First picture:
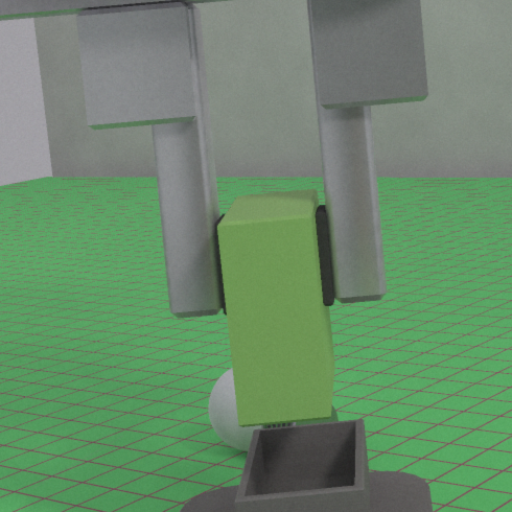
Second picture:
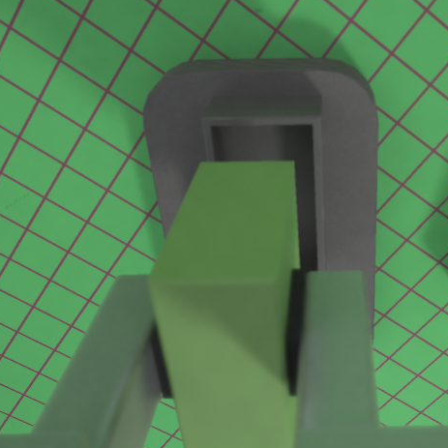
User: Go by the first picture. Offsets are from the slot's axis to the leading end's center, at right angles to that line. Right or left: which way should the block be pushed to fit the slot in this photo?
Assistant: It should be pushed to the right.
